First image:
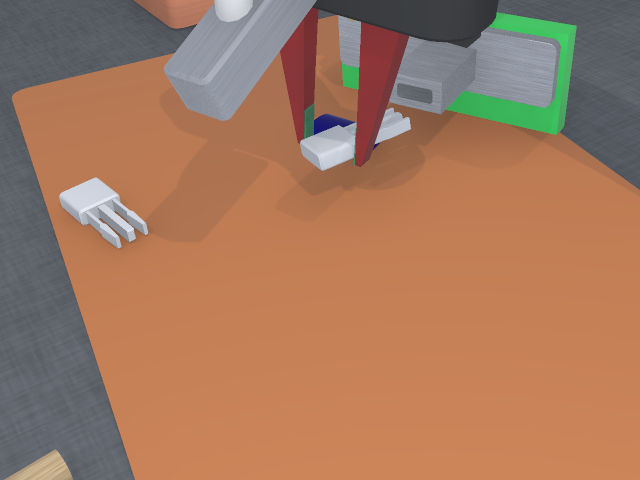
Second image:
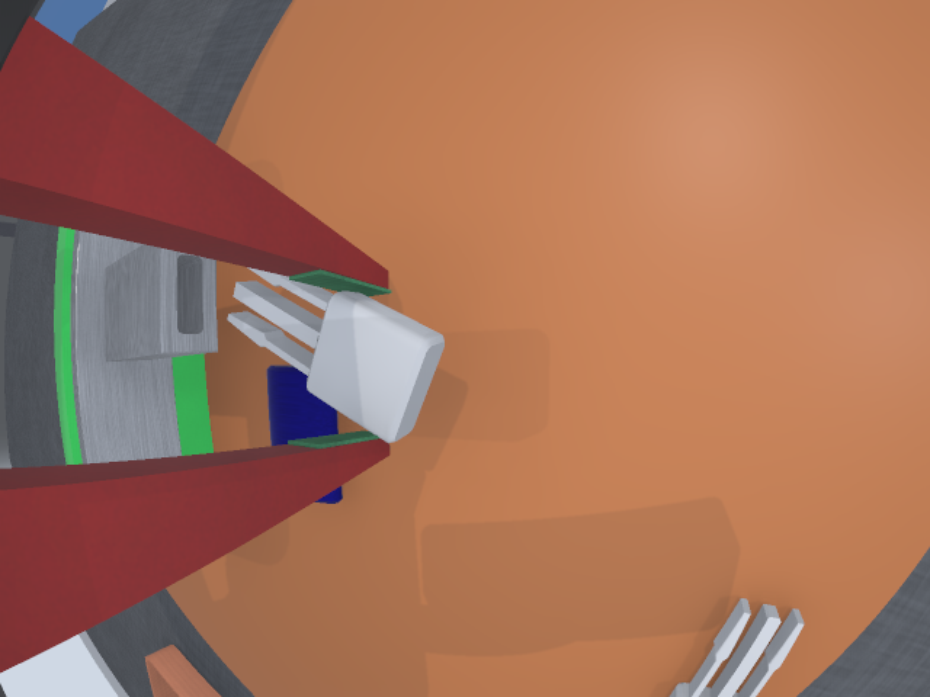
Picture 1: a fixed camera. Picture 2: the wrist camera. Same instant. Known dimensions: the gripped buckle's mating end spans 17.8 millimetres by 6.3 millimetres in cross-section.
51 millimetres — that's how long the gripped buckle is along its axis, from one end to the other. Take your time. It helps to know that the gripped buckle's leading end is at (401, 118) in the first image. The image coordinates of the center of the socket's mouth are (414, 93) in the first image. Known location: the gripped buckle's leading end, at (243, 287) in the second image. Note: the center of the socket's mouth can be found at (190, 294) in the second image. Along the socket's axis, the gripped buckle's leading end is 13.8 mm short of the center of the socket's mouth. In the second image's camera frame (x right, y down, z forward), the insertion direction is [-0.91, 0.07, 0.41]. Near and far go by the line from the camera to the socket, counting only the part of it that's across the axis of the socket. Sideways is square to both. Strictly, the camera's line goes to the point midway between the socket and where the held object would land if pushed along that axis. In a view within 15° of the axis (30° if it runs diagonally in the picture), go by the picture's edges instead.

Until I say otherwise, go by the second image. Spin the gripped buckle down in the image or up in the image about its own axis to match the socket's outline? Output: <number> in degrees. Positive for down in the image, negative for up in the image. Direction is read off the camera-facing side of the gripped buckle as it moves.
-7
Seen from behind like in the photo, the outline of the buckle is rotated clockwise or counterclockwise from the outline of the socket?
counterclockwise
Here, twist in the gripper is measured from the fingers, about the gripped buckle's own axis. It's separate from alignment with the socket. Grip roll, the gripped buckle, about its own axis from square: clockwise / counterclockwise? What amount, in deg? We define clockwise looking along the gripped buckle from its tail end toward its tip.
counterclockwise, 14°
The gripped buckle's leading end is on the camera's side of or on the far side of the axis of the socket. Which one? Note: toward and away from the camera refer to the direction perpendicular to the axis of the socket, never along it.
far side
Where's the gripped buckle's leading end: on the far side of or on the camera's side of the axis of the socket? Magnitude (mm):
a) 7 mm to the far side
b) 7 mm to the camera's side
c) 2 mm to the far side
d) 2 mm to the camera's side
a
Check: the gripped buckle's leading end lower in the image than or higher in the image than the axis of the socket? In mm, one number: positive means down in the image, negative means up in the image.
2
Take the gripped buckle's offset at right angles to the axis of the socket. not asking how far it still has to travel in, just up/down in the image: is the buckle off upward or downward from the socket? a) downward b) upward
a
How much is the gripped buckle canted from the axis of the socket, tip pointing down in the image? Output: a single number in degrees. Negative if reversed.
-30
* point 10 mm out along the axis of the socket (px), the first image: (405, 102)
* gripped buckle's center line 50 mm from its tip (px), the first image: (311, 155)
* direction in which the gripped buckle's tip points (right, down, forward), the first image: [0.87, -0.39, 0.30]
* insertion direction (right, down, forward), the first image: [0.53, -0.53, 0.66]
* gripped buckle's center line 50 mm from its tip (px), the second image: (416, 391)
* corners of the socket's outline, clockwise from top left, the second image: (177, 253), (203, 257), (203, 333), (177, 333)
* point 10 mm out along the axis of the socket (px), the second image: (211, 287)
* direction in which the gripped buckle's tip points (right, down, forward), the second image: [-0.85, -0.44, 0.28]
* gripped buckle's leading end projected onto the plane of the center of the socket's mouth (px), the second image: (212, 296)
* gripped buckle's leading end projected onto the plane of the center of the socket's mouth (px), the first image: (414, 105)
